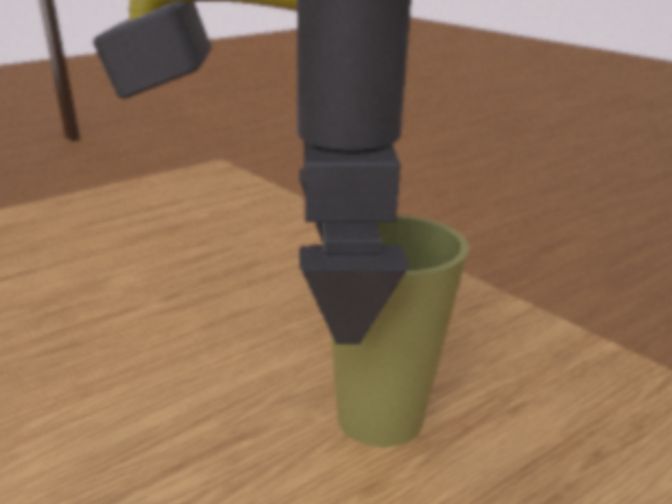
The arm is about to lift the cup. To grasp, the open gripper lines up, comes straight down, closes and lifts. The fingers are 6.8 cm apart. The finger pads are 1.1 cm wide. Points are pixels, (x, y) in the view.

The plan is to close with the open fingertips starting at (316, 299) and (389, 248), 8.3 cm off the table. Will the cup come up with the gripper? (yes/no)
yes
